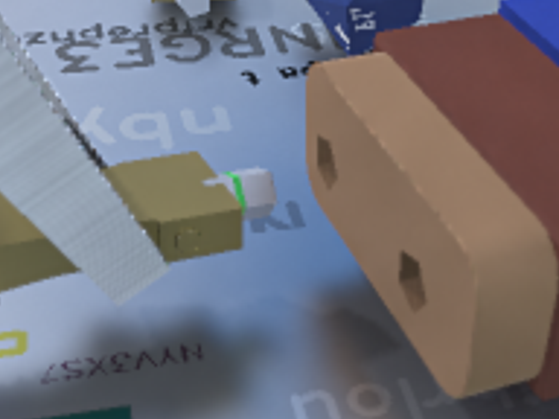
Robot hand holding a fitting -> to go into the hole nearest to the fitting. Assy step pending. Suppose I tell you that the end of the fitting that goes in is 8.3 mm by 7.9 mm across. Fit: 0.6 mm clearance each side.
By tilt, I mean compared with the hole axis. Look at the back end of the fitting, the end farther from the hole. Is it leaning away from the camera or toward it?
Toward it

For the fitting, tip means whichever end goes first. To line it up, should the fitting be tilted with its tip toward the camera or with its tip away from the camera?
Tilt it 5° with its tip toward the camera.

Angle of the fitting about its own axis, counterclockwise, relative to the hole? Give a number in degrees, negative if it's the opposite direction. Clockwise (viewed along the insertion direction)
5

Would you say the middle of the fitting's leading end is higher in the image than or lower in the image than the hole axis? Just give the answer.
lower

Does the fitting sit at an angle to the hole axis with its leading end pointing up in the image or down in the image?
down

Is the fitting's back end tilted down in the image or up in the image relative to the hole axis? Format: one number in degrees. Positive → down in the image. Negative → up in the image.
-2
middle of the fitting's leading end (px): [267, 190]
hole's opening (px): [325, 162]
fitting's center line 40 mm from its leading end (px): [24, 231]
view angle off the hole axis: 72 degrees
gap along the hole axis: 10.1 mm
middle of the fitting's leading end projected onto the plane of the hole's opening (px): [324, 178]
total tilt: 6 degrees
